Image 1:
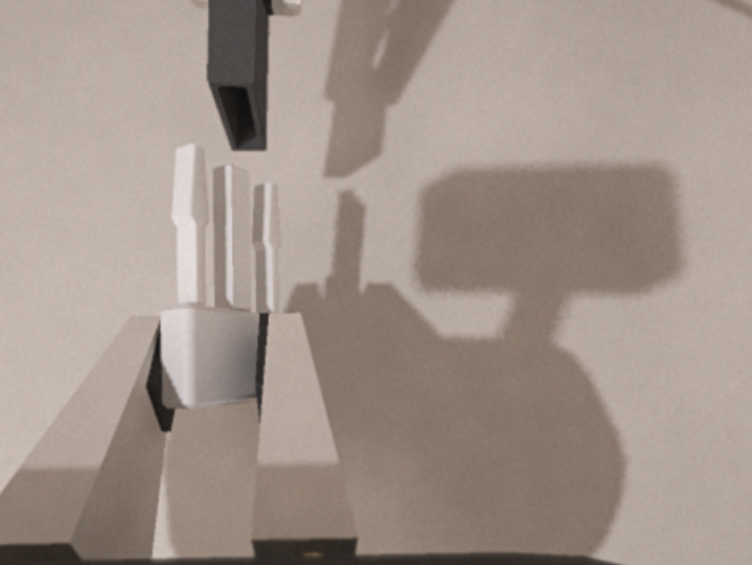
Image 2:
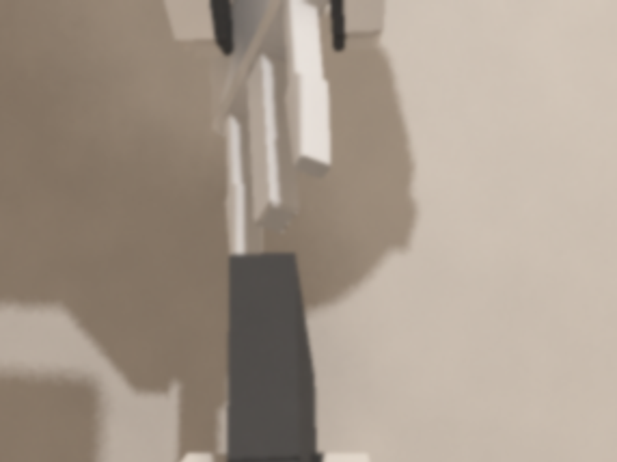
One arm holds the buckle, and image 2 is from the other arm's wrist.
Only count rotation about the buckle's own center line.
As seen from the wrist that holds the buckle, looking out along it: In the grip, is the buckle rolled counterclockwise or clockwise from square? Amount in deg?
31 degrees counterclockwise

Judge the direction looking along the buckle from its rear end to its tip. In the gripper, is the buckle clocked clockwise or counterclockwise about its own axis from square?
counterclockwise

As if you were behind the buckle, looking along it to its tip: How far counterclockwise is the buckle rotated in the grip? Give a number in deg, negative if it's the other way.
31
